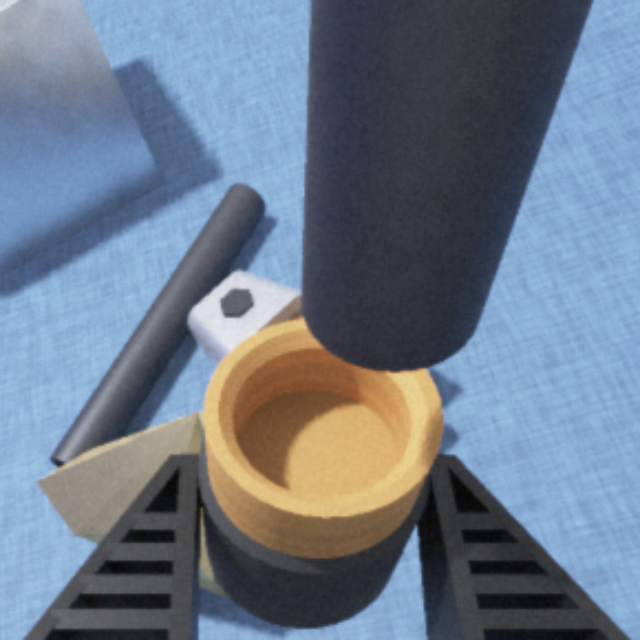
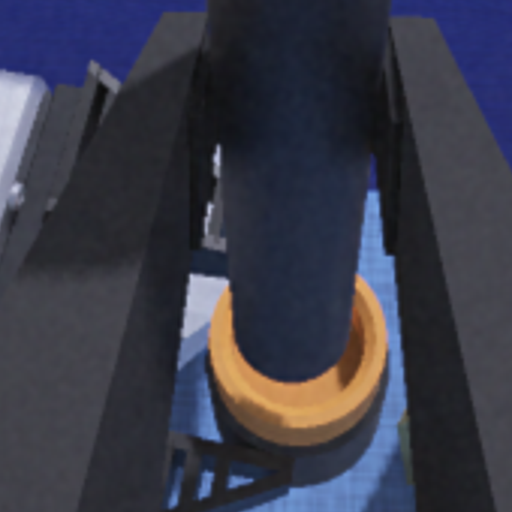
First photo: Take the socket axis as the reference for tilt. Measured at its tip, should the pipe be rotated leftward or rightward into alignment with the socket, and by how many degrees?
Leftward, 3°

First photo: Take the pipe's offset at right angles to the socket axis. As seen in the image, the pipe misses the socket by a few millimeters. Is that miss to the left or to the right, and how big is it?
To the right, 4.7 mm

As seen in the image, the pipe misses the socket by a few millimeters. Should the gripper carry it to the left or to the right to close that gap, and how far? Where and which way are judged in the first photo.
To the left, 4.7 mm

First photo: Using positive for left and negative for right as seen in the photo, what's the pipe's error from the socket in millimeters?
-4.7 mm
